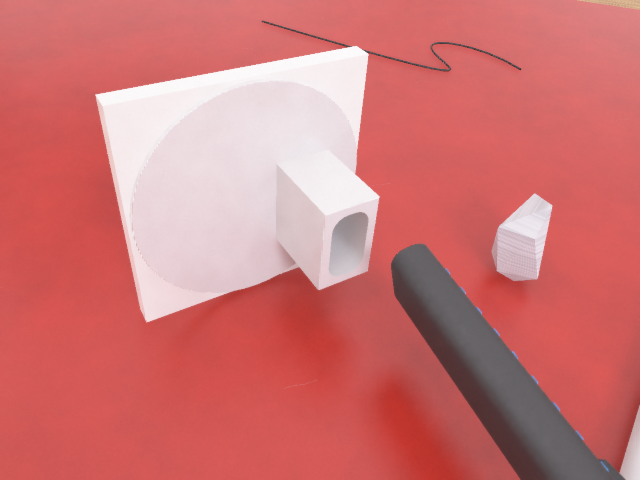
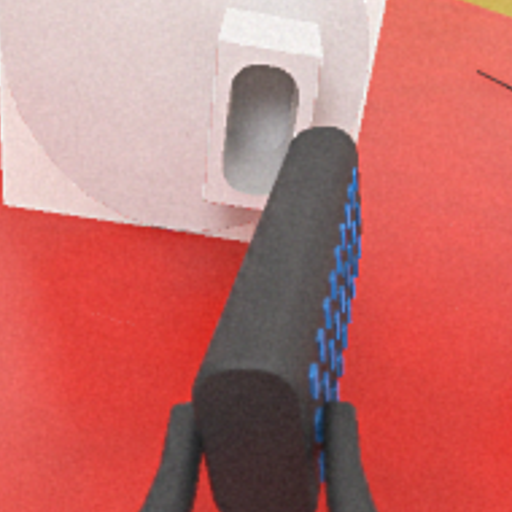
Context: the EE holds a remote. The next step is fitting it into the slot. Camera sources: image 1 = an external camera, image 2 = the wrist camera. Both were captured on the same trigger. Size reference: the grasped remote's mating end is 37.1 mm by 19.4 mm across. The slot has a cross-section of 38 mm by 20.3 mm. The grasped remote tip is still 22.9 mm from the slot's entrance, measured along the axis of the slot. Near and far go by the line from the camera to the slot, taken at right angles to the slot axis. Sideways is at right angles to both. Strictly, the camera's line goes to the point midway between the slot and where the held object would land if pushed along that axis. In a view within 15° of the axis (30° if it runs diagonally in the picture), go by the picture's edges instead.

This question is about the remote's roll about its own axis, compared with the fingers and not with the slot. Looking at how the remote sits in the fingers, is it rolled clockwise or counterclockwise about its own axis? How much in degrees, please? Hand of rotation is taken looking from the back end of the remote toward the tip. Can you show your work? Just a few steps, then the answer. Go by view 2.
Across its tip, its midline runs from [296, 194] to [356, 190]
Square in the fingers, that would run from [296, 191] to [356, 193]
So it's rolled about 5° counterclockwise
Answer: 5° counterclockwise
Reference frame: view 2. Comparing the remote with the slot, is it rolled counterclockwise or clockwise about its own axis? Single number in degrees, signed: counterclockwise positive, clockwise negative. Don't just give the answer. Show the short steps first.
Across its tip, its midline runs from [296, 194] to [356, 190]
Matched to the slot, that would run from [296, 186] to [355, 198]
So it's rolled about 15° counterclockwise
Answer: 15
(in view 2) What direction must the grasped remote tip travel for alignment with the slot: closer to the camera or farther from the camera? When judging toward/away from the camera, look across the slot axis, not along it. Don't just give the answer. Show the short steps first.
View 2: tip at [326, 192], slot at [259, 132]
View 1: tip at [409, 270], slot at [348, 245]
Let g be the gap along the axis, d the offset away from view 2's camera, and s the offset to the right in view 2
s ≈ 19.0 mm
In view 2 it looks 13.9 mm out along the axis: 0.29 g + 0.95 d - 0.12 s = 13.9
In view 1 it looks 28.6 mm out along the axis: 0.8 g + 0.54 d + 0.25 s = 28.6
Solving: g = 23.1 mm, d = 10.0 mm
Answer: closer
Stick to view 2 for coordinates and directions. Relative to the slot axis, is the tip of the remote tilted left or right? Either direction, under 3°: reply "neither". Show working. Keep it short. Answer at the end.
Tip at [326, 192]
50 mm back along its center line: [305, 270]
If it were straight, that would be at [334, 269]
The difference has a component of 29.0 px left
At about 4.22 px/mm, that's 29.0 / 4.22 = 6.9 mm
Its back end leans asin(6.9 / 50) = 8° that way, so its tip points right
Answer: right
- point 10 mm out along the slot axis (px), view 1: [360, 258]
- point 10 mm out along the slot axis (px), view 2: [258, 143]
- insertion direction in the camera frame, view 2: [-0.01, -0.61, 0.79]
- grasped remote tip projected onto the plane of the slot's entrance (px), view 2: [323, 165]
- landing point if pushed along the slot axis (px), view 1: [381, 242]
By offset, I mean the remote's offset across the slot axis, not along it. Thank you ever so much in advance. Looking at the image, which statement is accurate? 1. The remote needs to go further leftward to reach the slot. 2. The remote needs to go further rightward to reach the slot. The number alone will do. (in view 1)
1
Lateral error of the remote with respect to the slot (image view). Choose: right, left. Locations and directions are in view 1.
Right
